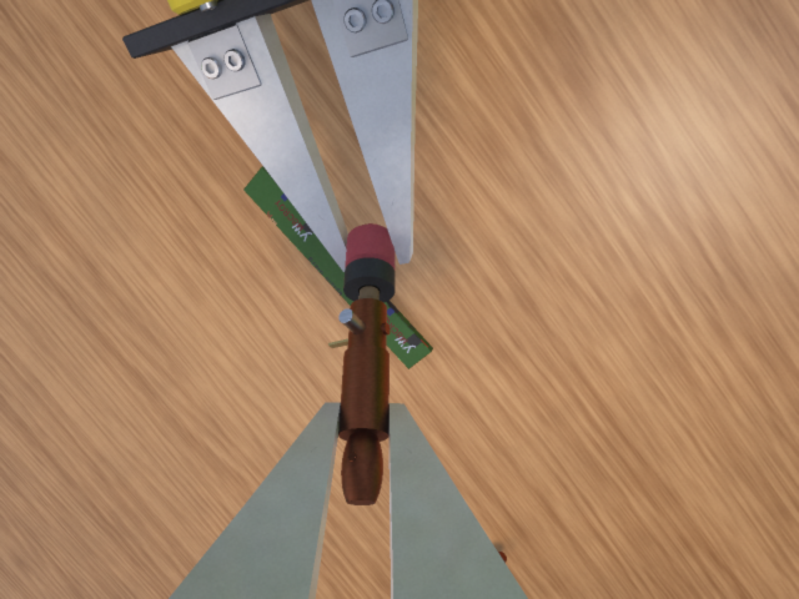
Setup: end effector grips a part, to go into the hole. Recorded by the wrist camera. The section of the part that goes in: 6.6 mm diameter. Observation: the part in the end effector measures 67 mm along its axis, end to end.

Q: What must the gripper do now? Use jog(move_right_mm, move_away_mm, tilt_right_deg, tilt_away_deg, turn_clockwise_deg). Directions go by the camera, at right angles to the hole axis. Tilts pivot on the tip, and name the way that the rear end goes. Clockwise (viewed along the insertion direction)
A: jog(0.0, 0.0, 0, 0, 0)
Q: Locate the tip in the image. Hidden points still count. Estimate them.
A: [369, 291]
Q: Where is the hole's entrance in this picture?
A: [369, 291]
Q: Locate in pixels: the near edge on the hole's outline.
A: [369, 284]
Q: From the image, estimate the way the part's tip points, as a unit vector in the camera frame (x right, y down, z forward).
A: [0.00, -0.84, 0.54]
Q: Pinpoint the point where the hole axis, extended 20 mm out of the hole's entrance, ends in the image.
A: [367, 344]
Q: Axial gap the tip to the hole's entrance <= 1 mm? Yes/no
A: Yes
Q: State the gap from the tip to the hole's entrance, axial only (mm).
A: 0.2 mm
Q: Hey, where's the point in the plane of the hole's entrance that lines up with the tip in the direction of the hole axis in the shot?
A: [369, 291]
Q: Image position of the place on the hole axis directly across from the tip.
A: [369, 291]
